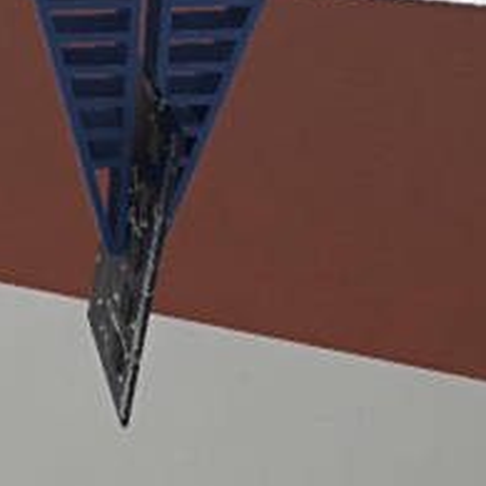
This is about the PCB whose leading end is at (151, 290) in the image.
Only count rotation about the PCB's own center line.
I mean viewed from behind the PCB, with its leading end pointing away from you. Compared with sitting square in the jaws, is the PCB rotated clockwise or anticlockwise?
Anticlockwise
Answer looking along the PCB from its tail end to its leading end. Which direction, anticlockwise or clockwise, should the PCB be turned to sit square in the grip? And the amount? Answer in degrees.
5° clockwise
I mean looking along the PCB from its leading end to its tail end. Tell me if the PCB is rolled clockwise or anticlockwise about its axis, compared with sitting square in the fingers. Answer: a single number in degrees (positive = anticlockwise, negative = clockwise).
-5
